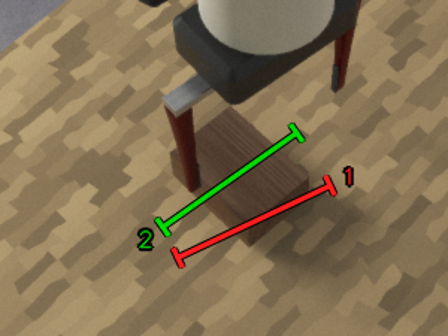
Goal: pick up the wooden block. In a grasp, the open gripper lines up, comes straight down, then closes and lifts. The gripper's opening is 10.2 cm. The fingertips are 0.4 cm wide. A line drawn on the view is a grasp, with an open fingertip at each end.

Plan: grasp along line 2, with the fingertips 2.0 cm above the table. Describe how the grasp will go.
It's held firmly, and lifts cleanly.
